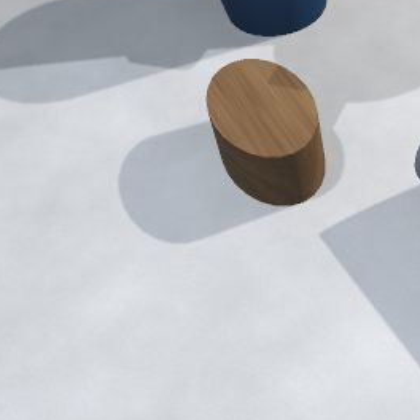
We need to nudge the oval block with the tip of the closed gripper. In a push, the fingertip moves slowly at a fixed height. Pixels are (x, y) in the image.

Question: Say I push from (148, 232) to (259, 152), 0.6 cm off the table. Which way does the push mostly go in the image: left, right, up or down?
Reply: right

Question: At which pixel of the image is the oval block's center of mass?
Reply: (266, 130)

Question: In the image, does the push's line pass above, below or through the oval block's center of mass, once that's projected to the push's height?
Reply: Through it

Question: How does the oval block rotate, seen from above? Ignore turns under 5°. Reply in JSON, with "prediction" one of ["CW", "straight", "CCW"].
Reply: {"prediction": "straight"}
